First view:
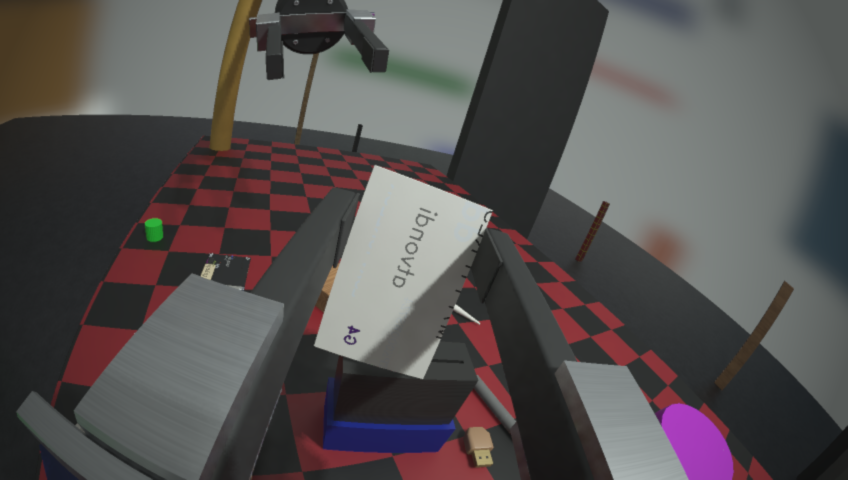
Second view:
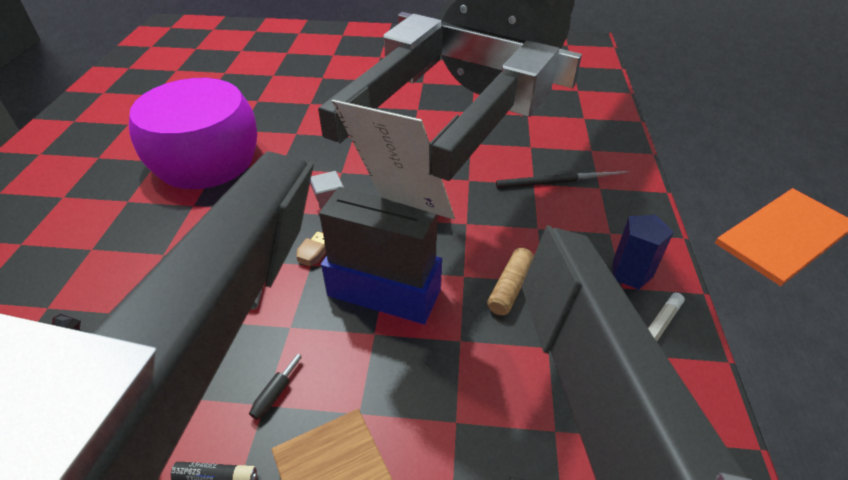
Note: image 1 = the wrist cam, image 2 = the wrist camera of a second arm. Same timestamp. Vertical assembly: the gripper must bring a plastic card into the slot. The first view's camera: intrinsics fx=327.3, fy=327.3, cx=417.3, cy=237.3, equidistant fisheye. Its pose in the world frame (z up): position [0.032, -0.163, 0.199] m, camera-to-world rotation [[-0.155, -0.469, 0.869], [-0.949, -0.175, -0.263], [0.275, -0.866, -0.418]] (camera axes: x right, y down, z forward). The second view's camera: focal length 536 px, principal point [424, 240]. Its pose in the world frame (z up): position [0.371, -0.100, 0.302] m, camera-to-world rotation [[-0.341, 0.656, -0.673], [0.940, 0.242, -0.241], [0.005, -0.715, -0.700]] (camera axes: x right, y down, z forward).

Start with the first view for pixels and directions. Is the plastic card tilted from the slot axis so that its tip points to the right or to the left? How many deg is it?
left, 2°

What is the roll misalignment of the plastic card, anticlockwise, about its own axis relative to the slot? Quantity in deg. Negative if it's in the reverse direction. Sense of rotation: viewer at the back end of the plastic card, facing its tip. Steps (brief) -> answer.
Across its tip, its midline runs from [317, 346] to [420, 378]
Matched to the slot, that would run from [316, 351] to [418, 373]
So it's rolled about 9° clockwise
Final answer: -9

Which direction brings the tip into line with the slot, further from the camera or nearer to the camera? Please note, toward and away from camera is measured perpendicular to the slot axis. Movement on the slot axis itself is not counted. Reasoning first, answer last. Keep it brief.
The first view: tip at [369, 363], slot at [414, 359]
The second view: tip at [417, 207], slot at [376, 209]
Let g be the gap along the axis, d the offset away from the first view's camera, and s the offset to the right in the first view
s ≈ -20.2 mm
In the first view it looks -10.5 mm out along the axis: 0.71 g + 0.7 d + 0.06 s = -10.5
In the second view it looks -0.4 mm out along the axis: 0.75 g - 0.45 d + 0.48 s = -0.4
Solving: g = 2.8 mm, d = -16.1 mm
Final answer: further

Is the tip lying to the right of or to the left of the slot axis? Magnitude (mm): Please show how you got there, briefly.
Tip at [369, 363], slot at [414, 359]
Gap along the axis ≈ 2.7 mm
Pushed straight in, it lands at [368, 367]
Its miss has a component of 41.0 px to the left
Scale that way ≈ 2.04 px/mm
Offset = 41.0 / 2.04 = 20.1 mm
Final answer: left, 20.1 mm

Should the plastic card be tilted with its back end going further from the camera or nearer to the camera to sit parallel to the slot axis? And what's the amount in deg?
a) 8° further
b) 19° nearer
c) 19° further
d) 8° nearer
b

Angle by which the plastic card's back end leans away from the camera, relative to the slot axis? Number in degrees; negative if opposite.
19
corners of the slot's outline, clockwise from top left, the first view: [361, 352], [462, 360], [463, 363], [361, 356]
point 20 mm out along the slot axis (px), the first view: [426, 332]
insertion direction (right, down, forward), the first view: [-0.28, 0.87, 0.42]
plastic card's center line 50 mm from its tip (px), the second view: [394, 156]
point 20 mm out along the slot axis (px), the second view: [374, 185]
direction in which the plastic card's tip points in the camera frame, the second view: [0.23, 0.51, 0.83]
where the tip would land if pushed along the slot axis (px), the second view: [417, 210]
